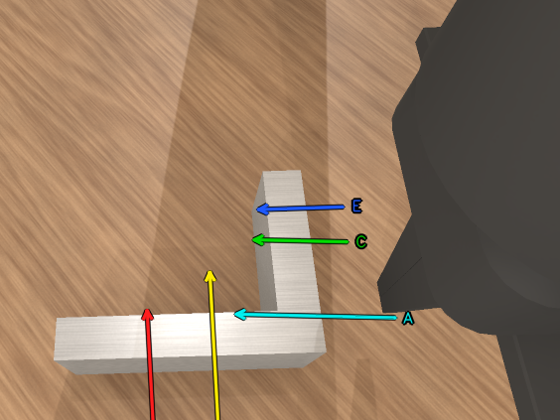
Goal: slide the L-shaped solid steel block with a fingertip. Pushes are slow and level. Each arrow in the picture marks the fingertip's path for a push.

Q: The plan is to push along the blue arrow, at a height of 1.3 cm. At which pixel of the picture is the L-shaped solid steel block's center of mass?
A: (225, 308)

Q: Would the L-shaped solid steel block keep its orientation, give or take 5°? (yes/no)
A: no
